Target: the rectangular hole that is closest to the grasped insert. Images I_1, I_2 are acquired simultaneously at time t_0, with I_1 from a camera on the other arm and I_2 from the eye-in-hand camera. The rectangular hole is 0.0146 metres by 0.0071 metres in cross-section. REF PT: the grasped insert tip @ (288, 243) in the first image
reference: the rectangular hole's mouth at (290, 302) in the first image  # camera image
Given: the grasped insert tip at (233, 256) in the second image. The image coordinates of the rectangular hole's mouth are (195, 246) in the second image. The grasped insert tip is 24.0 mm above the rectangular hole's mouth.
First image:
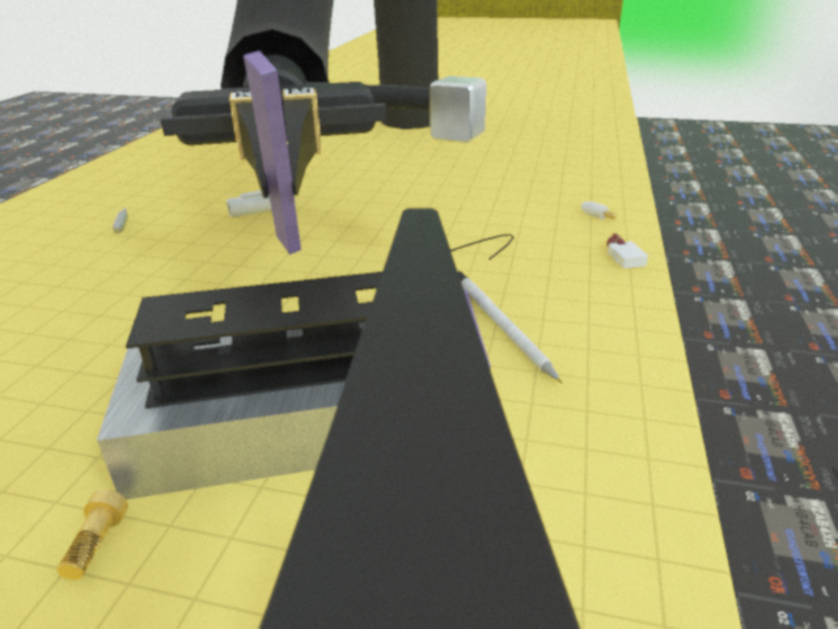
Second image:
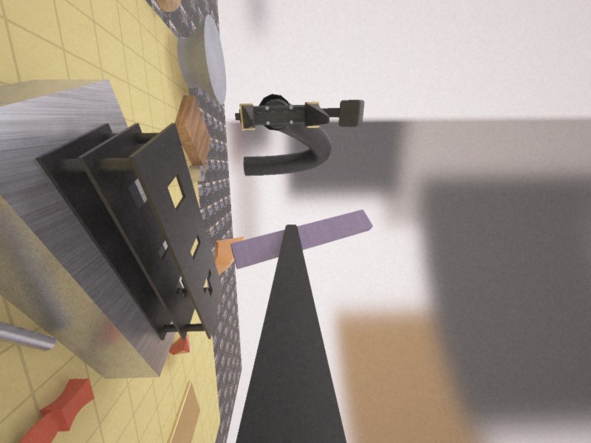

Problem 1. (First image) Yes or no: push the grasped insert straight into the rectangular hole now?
No. Tilt the grasped insert's back end 21 degrees farther from the camera, pivoting on its tip. Roll it 22 degrees clockwise, as seen from its back end. Shift the grasped insert 3.1 mm left and 10.7 mm closer to the camera. Then push it straight in.

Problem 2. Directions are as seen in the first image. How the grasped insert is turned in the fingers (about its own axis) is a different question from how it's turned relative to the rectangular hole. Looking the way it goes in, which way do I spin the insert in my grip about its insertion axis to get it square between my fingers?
Clockwise

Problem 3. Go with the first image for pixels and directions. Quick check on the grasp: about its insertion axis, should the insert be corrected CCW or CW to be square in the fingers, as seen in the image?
CW

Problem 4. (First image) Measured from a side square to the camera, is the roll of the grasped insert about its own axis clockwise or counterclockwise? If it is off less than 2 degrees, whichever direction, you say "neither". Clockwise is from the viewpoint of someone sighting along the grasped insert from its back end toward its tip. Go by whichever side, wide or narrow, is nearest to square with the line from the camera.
Counterclockwise

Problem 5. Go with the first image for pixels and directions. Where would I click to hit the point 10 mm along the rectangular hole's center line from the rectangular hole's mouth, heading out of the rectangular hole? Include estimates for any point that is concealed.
(287, 283)

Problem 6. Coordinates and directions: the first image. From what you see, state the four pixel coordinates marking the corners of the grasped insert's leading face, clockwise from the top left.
(276, 237), (288, 232), (301, 250), (289, 255)

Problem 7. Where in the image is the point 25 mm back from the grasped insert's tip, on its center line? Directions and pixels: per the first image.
(282, 201)

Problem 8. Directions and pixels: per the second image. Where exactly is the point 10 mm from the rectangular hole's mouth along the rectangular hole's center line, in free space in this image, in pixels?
(213, 246)

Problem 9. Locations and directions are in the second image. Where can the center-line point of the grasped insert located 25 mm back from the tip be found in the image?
(276, 244)

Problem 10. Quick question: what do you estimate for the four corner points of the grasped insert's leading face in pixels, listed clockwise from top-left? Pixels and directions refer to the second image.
(230, 243), (236, 265), (236, 269), (230, 247)

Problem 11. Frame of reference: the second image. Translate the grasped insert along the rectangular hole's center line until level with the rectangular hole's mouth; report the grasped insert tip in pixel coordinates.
(188, 257)

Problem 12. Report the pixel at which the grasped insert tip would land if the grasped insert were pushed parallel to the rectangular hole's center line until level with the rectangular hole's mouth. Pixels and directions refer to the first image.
(295, 290)

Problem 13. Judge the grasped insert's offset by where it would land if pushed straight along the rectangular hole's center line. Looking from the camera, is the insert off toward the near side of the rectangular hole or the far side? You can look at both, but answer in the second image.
Near side

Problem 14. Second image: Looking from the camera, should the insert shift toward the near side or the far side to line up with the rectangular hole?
Far side

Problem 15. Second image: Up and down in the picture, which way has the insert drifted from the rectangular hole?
Down

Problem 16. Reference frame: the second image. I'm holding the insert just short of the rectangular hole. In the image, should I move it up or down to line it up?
up

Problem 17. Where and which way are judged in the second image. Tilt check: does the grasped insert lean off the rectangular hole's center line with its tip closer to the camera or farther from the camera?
Closer
